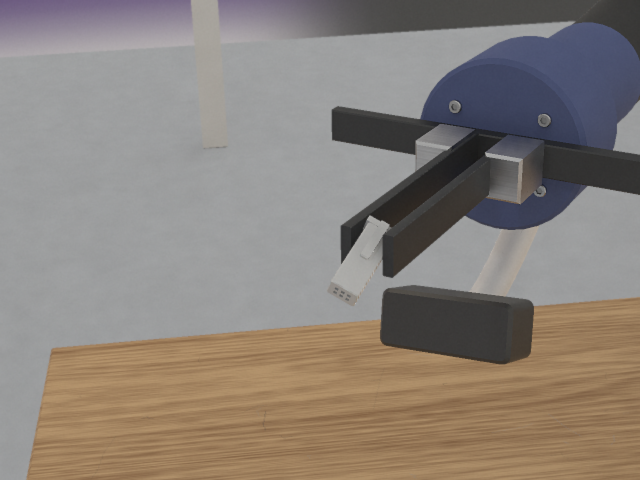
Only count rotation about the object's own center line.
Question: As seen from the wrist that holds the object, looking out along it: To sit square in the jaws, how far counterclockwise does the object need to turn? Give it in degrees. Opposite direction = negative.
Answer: -28
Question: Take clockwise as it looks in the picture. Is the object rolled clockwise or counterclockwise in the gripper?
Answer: clockwise
